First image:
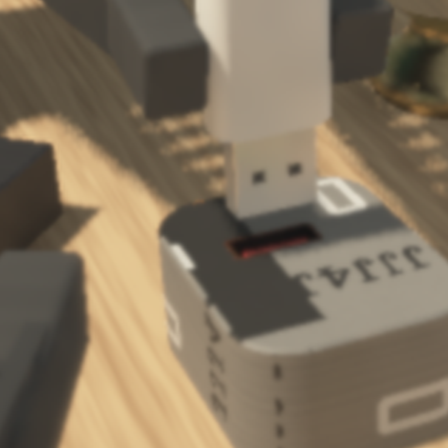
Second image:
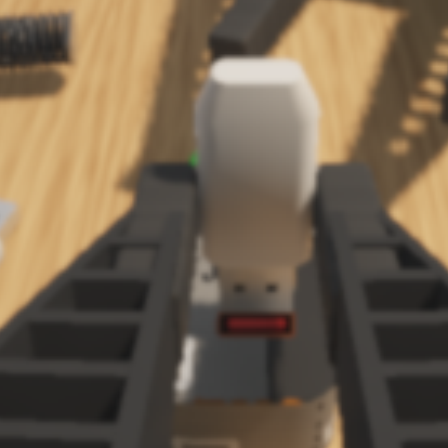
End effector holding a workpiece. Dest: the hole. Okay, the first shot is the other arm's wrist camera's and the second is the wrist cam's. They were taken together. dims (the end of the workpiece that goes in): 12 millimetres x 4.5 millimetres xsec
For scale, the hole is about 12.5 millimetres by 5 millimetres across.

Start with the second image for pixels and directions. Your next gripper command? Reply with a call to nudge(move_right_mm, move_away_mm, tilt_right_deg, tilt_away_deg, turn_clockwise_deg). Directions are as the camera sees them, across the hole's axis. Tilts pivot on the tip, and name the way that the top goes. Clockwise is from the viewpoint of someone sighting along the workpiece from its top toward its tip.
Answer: nudge(0.1, 0.2, 0, 0, 0)

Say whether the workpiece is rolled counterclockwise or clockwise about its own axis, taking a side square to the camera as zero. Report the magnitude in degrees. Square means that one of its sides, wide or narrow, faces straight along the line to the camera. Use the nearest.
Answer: 0 deg

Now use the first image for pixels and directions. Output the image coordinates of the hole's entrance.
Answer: x=274, y=240

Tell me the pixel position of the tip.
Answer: x=272, y=204

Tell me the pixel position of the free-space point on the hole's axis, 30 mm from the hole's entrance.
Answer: x=264, y=36

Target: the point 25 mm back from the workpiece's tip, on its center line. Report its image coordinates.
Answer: x=263, y=31

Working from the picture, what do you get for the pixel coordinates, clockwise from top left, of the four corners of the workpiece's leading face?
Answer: x=226, y=206, x=305, y=188, x=318, y=201, x=238, y=220

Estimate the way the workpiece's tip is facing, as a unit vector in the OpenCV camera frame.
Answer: [0.04, 0.85, 0.52]

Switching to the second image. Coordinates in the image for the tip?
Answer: x=255, y=302

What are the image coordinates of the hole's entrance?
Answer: x=256, y=323

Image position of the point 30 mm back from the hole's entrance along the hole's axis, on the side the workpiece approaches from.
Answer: x=256, y=189

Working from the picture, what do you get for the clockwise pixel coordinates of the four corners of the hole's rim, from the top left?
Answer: x=219, y=312, x=292, y=313, x=293, y=334, x=219, y=334

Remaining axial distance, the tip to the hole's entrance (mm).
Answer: 5.6 mm

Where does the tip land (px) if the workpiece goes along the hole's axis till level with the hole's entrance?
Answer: x=255, y=324

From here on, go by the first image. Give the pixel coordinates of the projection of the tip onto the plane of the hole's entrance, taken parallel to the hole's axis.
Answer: x=274, y=239
